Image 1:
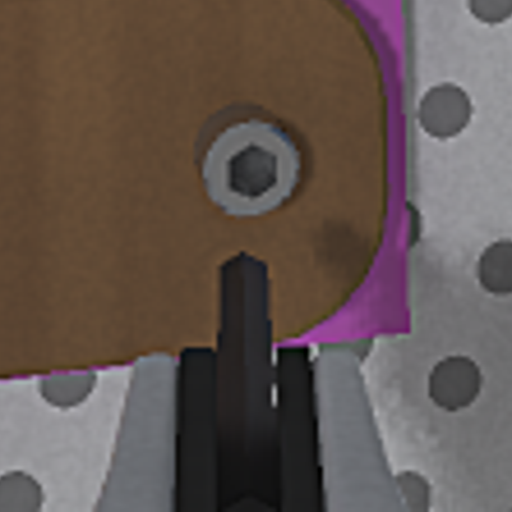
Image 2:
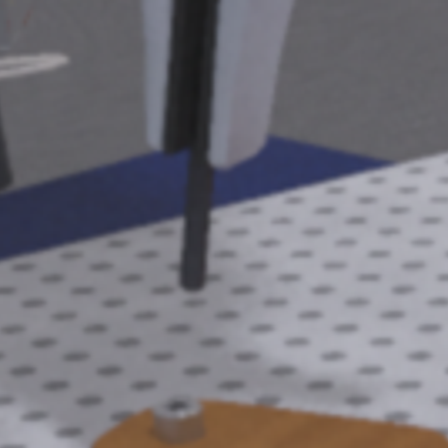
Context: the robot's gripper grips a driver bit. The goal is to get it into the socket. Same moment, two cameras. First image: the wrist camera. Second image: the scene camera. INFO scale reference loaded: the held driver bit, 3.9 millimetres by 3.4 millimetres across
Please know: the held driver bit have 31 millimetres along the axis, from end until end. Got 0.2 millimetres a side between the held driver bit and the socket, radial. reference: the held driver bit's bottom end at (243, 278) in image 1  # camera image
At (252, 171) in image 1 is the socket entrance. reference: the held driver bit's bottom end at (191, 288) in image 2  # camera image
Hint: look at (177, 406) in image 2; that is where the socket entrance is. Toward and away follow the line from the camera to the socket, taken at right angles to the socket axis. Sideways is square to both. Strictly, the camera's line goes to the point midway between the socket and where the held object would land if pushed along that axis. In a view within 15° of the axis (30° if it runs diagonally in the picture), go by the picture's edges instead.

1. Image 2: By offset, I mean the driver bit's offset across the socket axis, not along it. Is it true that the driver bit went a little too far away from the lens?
No
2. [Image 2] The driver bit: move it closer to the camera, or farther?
Farther
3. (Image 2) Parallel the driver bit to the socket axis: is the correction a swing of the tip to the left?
No
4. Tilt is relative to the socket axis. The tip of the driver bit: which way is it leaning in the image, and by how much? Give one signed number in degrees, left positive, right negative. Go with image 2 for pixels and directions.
8.9°
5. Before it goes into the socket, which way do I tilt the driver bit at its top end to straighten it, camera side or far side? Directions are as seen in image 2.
Far side
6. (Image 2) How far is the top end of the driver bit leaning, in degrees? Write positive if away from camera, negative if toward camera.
-6.2°
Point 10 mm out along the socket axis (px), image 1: (280, 223)
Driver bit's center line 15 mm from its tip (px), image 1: (246, 384)
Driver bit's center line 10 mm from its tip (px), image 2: (196, 224)
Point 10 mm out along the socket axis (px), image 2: (171, 342)
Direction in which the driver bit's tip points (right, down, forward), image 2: [-0.15, 0.85, 0.50]
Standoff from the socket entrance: 19.1 mm
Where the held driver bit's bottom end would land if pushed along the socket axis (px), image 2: (202, 410)
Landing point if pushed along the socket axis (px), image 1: (194, 173)
